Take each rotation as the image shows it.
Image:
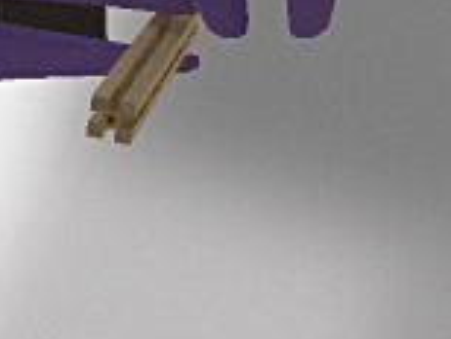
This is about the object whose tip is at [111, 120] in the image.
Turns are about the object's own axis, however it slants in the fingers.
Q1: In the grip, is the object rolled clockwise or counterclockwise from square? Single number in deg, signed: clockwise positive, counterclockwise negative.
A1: +12
